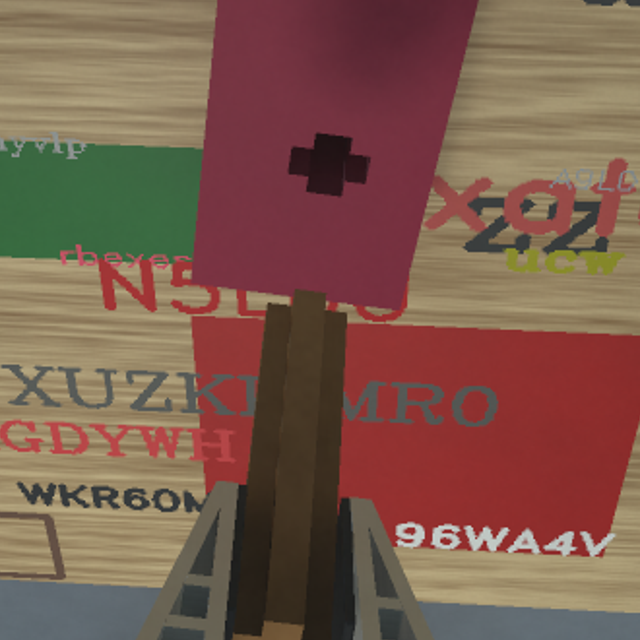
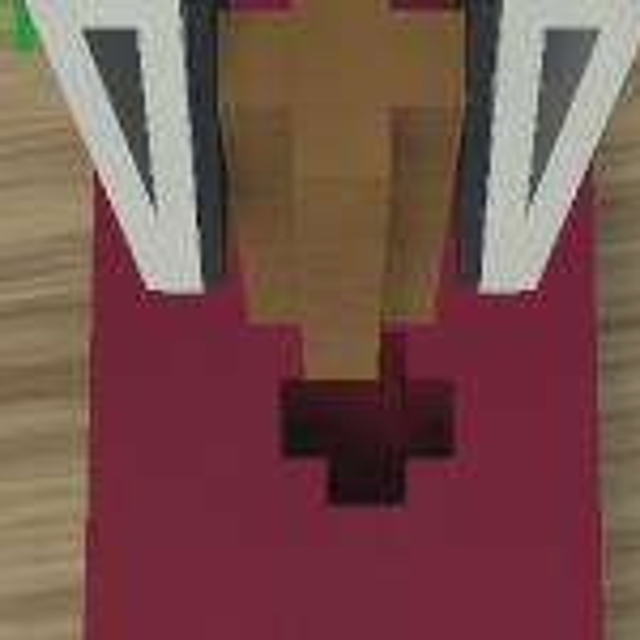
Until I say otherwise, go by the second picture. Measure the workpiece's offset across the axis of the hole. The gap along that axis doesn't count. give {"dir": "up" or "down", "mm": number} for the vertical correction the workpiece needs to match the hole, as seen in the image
{"dir": "down", "mm": 2}

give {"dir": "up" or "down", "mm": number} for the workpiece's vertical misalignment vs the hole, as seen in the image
{"dir": "up", "mm": 2}

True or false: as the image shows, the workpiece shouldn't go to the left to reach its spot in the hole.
True

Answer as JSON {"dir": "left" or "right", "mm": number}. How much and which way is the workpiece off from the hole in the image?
{"dir": "left", "mm": 2}

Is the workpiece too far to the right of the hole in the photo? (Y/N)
N
